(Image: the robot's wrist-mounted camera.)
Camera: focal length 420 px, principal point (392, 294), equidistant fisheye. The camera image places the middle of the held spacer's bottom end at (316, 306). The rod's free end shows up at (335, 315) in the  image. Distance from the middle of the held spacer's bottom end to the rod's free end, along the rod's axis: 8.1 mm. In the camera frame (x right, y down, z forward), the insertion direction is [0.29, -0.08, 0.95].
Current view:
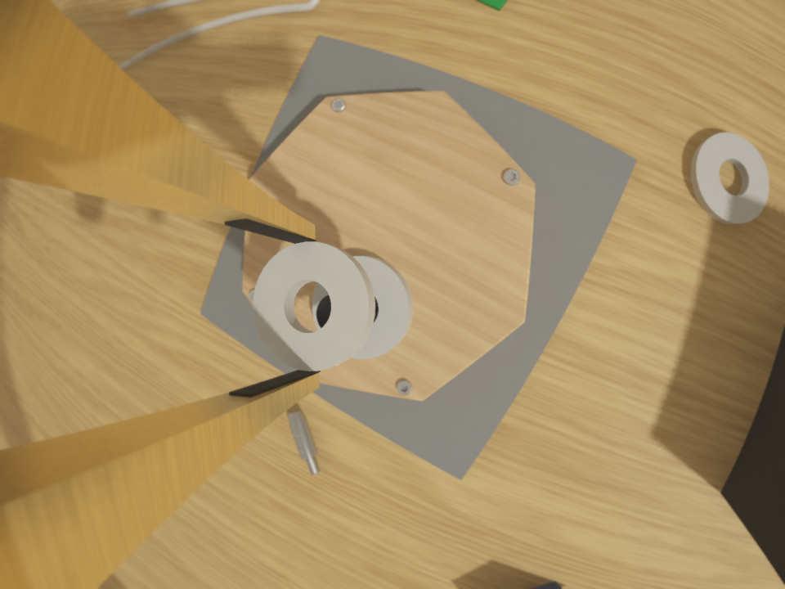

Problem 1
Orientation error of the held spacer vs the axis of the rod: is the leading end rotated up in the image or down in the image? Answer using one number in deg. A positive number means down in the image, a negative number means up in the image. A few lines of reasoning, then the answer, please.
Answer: Leading end at (316, 306)
10 mm back along its center line: (302, 306)
If it were straight, that would be at (301, 309)
The difference has a component of 2.7 px up in the image
At about 3.17 px/mm, that's 2.7 / 3.17 = 0.9 mm
Its back end leans asin(0.9 / 10) = 5° that way, so its leading end points down in the image
=> 5
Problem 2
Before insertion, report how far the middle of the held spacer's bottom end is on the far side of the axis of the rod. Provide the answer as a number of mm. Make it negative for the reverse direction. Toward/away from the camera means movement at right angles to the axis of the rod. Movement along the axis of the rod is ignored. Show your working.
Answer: Leading end at (316, 306), rod at (335, 315)
Gap along the axis ≈ 8.1 mm
Pushed straight on, it lands at (326, 303)
Its miss has a component of 5.6 px farther from the camera
Scale that way ≈ 2.53 px/mm
Offset = 5.6 / 2.53 = 2.2 mm
=> 2.2
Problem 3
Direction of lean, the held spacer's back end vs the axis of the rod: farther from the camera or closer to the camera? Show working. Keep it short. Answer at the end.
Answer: If it were straight, the held spacer would be seen about 28° from end-on
It's seen about 25° from end-on
Its back end leans 28 - 25 = 3° closer to the camera, so its leading end points farther from the camera
=> closer
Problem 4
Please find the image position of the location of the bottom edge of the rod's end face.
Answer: (341, 336)
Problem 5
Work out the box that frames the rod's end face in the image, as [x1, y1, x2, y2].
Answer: [316, 293, 355, 336]
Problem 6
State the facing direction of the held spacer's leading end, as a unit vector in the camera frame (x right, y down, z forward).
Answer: [0.25, 0.02, 0.97]
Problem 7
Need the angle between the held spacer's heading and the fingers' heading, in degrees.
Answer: 0 degrees
